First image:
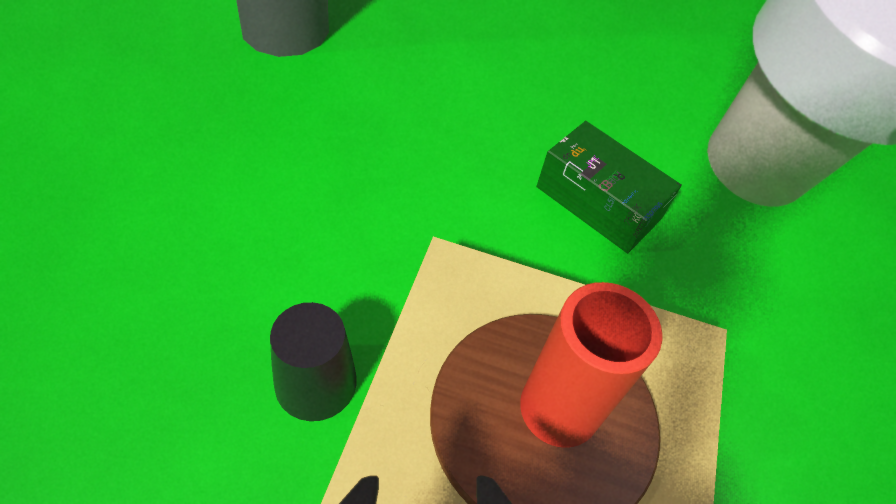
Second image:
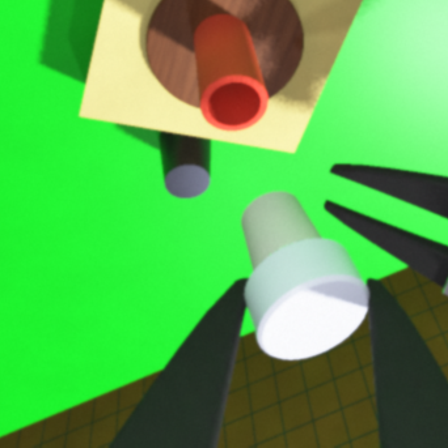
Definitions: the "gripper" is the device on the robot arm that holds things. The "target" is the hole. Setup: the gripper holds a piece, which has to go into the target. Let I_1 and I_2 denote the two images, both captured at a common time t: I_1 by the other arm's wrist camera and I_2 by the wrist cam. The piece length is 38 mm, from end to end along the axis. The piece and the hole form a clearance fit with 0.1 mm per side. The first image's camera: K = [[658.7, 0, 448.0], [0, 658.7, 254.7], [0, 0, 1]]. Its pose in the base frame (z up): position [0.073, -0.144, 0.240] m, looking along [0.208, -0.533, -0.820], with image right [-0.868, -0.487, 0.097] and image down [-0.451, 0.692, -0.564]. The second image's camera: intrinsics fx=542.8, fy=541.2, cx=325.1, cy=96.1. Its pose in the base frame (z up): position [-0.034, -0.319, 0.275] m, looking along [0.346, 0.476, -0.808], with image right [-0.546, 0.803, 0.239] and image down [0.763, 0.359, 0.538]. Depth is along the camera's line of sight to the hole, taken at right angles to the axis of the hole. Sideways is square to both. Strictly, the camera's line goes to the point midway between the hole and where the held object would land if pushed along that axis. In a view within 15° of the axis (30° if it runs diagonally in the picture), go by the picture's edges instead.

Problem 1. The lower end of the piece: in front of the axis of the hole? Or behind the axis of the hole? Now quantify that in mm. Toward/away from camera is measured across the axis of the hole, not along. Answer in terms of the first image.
0 mm
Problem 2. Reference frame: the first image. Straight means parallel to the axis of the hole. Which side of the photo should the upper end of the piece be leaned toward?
The left.
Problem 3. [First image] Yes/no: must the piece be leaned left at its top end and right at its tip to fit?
yes
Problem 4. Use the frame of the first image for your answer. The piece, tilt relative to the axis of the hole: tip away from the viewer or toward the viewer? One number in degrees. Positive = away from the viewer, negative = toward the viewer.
6
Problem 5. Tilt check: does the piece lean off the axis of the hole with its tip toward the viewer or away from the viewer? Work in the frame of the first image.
Away
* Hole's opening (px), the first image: [612, 325]
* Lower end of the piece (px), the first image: [758, 161]
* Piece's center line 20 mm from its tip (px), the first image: [830, 84]
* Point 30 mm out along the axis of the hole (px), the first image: [652, 261]
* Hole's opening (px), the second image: [234, 104]
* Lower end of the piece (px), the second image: [271, 215]
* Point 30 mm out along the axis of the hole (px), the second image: [243, 151]
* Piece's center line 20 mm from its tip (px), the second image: [293, 265]
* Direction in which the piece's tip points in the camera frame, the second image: [-0.37, -0.51, 0.78]
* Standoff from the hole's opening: 67 mm
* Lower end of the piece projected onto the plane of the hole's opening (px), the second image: [244, 93]
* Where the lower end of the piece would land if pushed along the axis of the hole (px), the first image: [632, 338]
